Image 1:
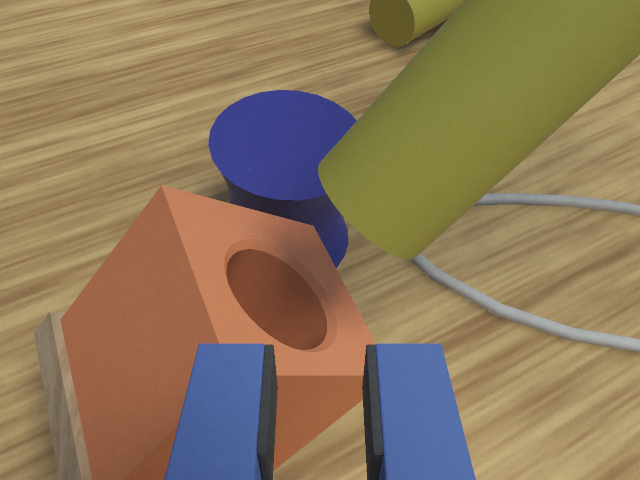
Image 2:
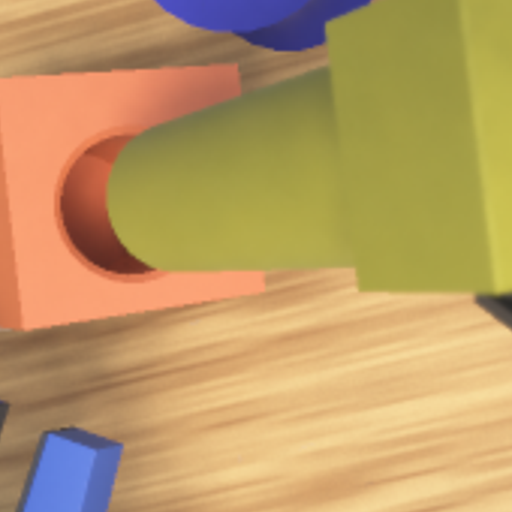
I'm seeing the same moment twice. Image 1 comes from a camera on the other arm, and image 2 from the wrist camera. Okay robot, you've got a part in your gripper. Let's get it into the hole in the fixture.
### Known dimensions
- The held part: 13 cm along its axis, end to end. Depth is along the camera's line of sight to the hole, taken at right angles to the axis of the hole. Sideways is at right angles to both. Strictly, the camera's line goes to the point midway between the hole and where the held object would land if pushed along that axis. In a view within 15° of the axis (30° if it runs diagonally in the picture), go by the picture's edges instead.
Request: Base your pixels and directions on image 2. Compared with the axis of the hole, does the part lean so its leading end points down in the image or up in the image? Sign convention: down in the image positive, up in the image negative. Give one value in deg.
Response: 0
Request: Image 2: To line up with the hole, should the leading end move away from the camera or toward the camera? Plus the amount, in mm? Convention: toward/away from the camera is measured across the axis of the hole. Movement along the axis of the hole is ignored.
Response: 0 mm
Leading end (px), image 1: (370, 207)
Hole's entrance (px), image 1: (283, 292)
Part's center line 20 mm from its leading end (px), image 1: (438, 138)
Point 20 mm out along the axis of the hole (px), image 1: (339, 236)
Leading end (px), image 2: (182, 196)
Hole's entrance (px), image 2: (134, 203)
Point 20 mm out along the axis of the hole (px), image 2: (165, 197)
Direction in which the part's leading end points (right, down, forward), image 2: [-0.50, 0.09, 0.86]
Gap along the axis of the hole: 30 mm
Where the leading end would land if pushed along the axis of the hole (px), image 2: (134, 205)
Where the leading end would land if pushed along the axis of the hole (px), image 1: (283, 293)
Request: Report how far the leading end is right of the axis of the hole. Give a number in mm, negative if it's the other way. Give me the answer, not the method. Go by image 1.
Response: 0
